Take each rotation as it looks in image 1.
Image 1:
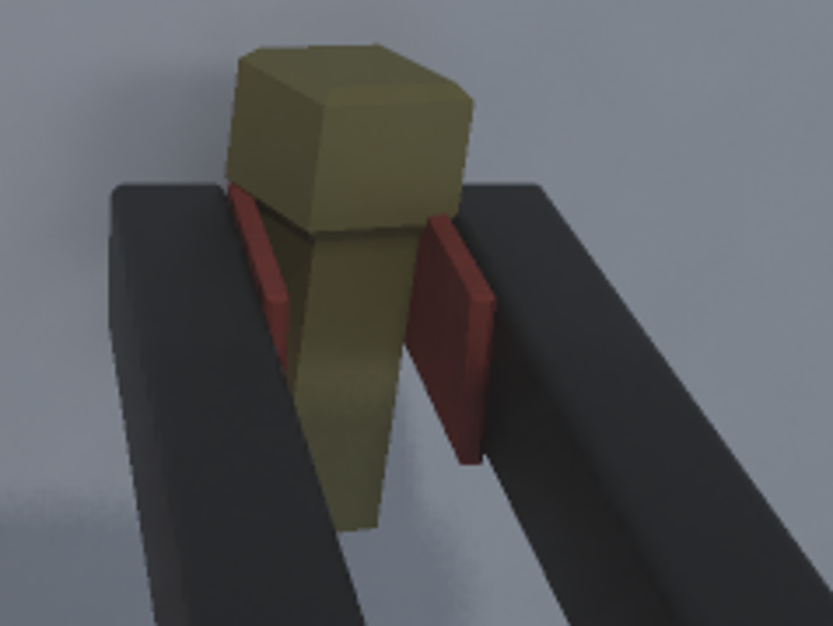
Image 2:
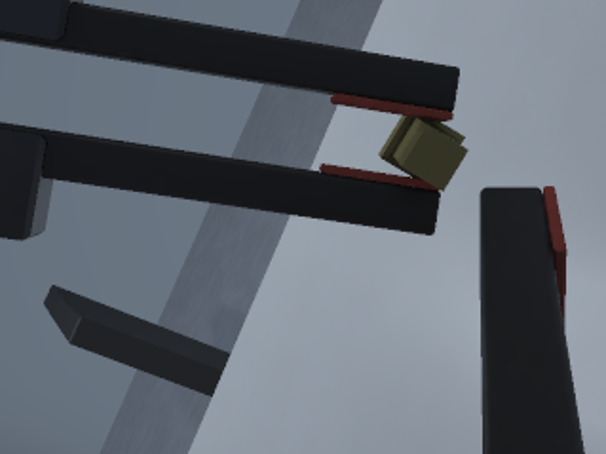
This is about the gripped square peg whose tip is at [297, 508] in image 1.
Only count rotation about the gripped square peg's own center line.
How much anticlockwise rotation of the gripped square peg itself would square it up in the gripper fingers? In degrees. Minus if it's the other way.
-22
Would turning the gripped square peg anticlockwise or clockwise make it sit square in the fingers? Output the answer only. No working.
clockwise
